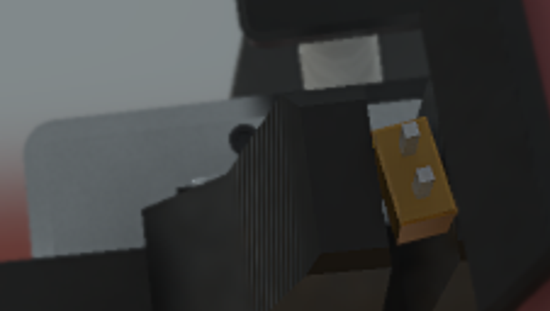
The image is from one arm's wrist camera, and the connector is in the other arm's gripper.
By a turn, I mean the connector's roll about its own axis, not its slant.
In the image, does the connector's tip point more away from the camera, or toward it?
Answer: toward
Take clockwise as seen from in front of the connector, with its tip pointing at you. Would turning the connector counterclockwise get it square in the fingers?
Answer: no
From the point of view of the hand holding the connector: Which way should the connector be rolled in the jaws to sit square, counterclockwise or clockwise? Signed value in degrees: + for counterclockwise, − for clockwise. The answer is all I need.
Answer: 9
